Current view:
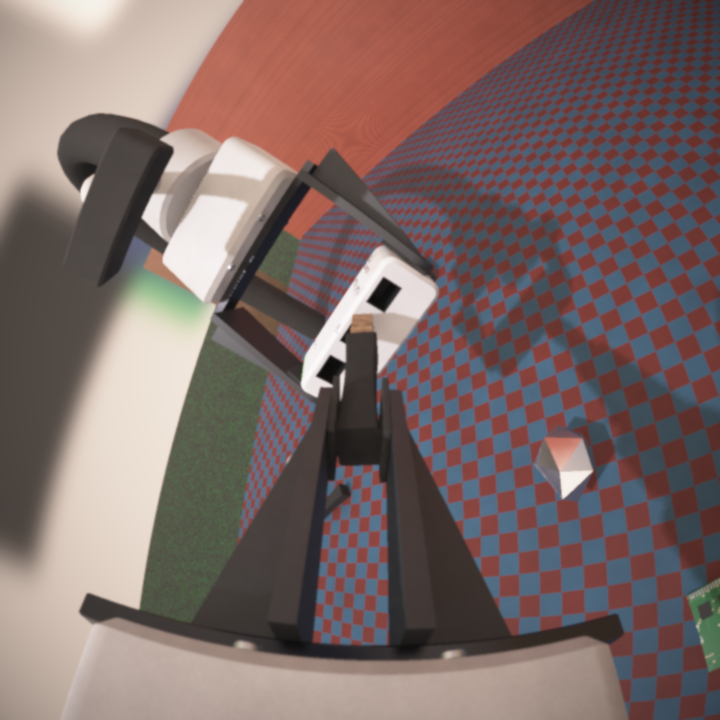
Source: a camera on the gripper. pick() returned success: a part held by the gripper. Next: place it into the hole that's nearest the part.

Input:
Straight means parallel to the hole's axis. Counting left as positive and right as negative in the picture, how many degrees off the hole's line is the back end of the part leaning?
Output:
6°
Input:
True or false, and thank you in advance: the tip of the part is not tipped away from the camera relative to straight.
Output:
True
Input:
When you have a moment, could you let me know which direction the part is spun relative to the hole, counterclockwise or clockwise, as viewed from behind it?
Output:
Counterclockwise
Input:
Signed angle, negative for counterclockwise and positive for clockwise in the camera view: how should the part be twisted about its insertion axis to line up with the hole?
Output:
38°
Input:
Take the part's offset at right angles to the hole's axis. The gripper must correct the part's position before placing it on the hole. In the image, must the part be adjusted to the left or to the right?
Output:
To the left
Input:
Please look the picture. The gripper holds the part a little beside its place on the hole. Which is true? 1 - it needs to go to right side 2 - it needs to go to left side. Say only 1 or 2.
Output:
2
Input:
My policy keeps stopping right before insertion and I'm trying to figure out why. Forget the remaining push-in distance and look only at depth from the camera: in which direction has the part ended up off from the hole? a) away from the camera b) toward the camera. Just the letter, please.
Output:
b
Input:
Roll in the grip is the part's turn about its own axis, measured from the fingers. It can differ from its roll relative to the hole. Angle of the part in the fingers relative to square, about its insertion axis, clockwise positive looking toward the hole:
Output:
-6°
